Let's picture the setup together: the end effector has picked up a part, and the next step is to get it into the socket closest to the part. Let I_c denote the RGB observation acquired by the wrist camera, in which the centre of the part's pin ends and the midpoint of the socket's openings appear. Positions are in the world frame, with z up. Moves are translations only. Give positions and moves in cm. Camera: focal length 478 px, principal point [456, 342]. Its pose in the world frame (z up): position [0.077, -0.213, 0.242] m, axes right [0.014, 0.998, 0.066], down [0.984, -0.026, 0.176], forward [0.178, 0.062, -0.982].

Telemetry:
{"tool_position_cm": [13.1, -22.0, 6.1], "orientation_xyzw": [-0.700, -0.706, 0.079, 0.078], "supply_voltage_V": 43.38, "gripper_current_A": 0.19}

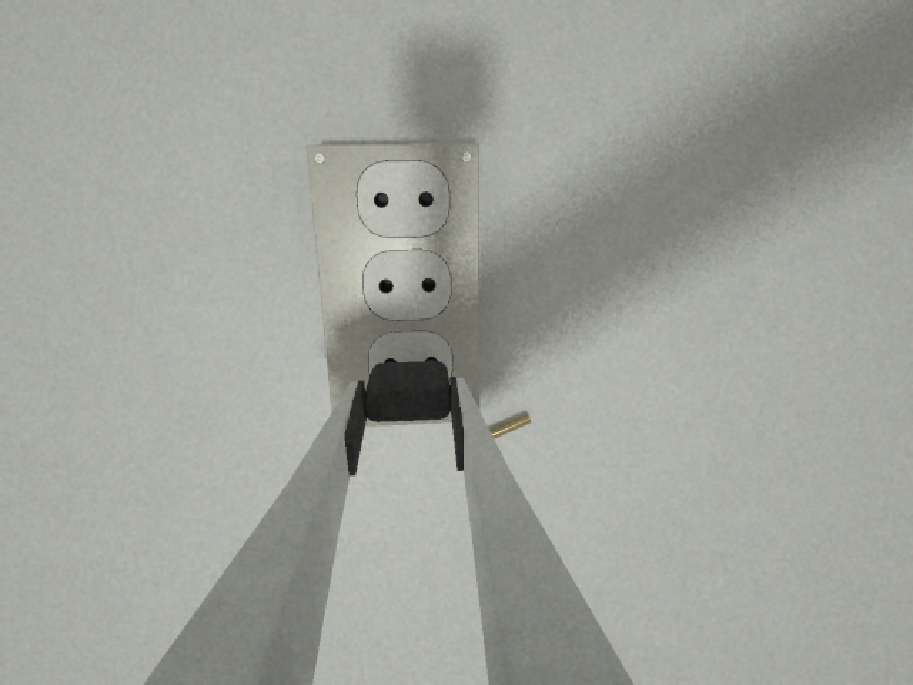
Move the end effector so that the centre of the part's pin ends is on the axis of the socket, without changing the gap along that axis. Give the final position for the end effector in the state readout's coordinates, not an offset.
[13.1, -22.0, 6.1]
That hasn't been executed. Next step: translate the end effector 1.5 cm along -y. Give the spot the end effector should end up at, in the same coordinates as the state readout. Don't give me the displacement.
[13.1, -23.5, 6.1]
